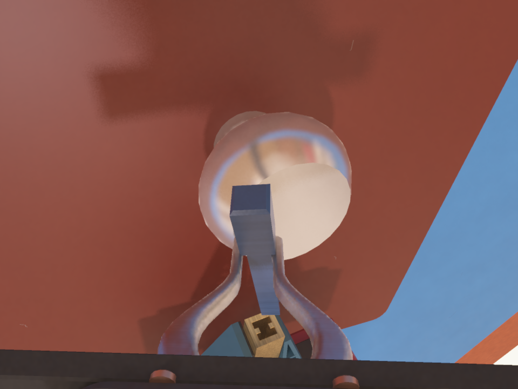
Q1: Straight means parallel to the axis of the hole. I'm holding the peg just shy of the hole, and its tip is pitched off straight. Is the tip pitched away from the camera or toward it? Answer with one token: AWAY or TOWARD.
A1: AWAY
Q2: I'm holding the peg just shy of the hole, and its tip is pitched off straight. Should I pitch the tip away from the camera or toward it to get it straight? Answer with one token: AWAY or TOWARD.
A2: TOWARD
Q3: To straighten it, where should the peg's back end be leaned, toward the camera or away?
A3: It should be leaned away from the camera.
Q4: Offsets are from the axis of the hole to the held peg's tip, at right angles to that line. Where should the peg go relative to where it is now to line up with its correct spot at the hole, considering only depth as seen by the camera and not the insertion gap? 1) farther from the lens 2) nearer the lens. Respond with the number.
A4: 2
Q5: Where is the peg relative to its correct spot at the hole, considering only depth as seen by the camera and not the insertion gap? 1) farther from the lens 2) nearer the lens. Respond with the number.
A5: 1
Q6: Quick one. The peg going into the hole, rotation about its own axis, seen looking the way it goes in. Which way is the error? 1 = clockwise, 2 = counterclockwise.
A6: 1
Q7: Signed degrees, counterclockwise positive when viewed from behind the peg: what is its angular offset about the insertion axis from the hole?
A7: -26
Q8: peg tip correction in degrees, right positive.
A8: -10
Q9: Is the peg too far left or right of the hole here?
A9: right
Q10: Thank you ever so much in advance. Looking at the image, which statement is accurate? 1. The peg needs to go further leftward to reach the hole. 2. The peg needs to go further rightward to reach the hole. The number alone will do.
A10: 1
